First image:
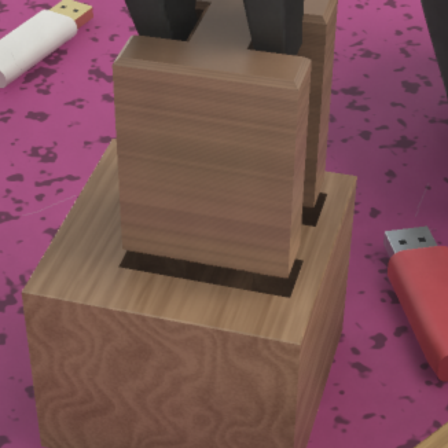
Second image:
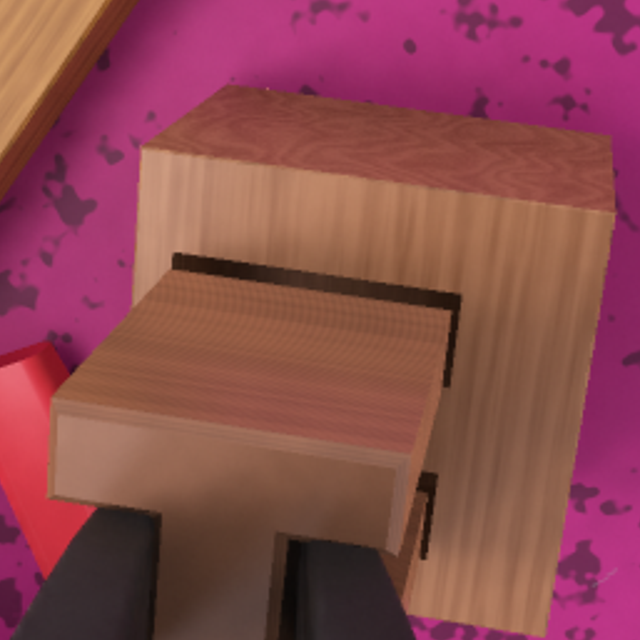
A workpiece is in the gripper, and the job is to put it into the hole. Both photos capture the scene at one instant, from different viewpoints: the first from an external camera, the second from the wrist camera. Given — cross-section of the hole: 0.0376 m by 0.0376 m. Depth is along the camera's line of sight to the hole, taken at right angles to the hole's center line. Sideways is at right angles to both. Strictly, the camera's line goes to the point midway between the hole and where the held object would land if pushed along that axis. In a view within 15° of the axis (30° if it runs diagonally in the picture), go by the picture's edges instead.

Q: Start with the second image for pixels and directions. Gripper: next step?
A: It's lined up and straight, so push it straight in.
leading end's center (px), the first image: (226, 217)
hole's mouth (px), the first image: (226, 229)
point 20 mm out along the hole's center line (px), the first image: (227, 154)
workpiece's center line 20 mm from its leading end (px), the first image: (227, 140)
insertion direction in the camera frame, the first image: [0.04, 0.74, 0.67]
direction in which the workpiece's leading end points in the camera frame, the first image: [0.04, 0.74, 0.67]
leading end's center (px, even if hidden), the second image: (297, 418)
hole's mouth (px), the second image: (302, 409)
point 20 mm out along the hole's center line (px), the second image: (272, 471)
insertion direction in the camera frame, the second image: [0.14, -0.30, 0.94]
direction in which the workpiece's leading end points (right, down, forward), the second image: [0.14, -0.31, 0.94]
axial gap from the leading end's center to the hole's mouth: 3 mm
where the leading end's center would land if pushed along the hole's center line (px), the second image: (302, 409)
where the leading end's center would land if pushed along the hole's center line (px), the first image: (226, 229)

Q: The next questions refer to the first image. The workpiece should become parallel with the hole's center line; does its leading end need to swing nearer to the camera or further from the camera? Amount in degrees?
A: 0.1° further
